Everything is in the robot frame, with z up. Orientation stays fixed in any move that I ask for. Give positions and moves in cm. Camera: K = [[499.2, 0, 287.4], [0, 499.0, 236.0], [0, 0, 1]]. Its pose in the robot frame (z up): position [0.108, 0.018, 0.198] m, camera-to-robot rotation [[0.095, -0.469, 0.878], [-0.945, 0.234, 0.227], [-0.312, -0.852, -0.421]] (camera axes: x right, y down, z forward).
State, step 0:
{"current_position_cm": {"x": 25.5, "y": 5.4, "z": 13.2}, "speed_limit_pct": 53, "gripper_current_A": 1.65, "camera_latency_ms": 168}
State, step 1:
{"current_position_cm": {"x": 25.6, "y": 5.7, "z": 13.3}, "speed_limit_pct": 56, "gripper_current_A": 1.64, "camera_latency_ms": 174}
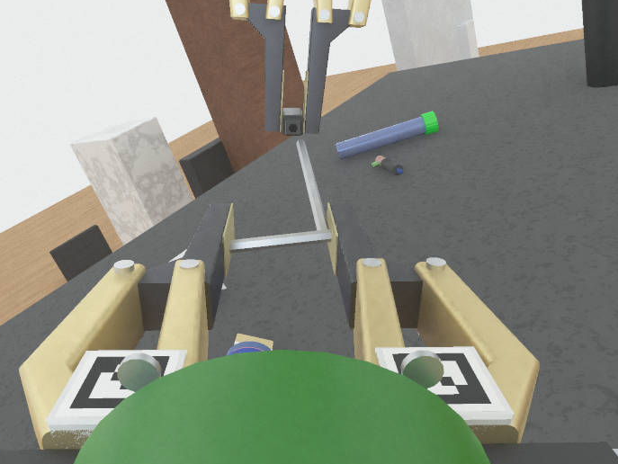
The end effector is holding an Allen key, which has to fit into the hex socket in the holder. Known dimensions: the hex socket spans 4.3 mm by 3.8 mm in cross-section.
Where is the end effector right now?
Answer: {"x": 25.6, "y": 5.7, "z": 13.3}
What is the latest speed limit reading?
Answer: 56%
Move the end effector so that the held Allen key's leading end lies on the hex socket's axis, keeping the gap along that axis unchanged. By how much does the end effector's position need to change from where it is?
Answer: {"x": 0.0, "y": 0.1, "z": 0.7}
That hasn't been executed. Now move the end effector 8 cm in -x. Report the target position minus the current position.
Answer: {"x": -8.0, "y": 0.0, "z": 0.0}
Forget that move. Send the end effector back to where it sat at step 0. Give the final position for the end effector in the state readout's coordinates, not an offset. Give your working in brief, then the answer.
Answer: Now at {"x": 25.6, "y": 5.7, "z": 13.3}
Move by {"x": -0.1, "y": -0.3, "z": -0.1}
x: 25.6 - 0.1 = 25.5
y: 5.7 - 0.3 = 5.4
z: 13.3 - 0.1 = 13.2
Answer: {"x": 25.5, "y": 5.4, "z": 13.2}
